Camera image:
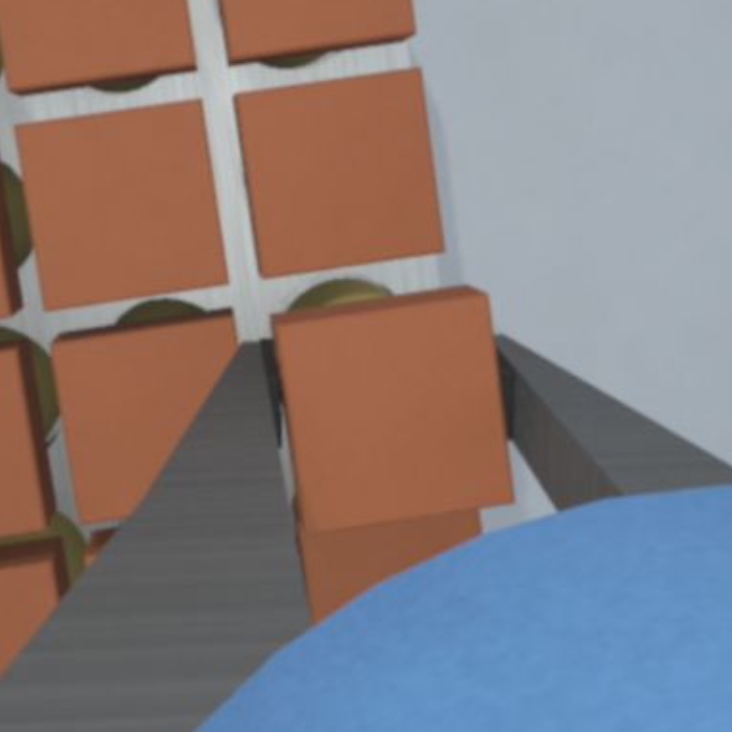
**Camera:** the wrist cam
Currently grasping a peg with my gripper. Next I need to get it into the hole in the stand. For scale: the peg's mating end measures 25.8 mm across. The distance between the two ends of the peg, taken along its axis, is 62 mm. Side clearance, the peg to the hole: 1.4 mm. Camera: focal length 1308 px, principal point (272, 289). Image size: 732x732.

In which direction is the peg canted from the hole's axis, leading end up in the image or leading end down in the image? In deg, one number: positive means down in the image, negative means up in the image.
0

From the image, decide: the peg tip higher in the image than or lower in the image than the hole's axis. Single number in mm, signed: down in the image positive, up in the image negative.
-1

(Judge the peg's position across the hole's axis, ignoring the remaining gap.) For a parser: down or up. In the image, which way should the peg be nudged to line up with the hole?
down
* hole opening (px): (340, 347)
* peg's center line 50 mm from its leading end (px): (384, 400)
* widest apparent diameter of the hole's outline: 152 px
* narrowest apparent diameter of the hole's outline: 149 px
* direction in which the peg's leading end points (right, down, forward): [-0.05, -0.09, 0.99]
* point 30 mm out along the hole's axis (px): (359, 372)
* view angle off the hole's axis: 10 degrees
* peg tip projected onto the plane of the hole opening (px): (338, 340)
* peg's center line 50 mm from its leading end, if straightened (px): (384, 400)
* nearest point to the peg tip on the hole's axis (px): (347, 357)
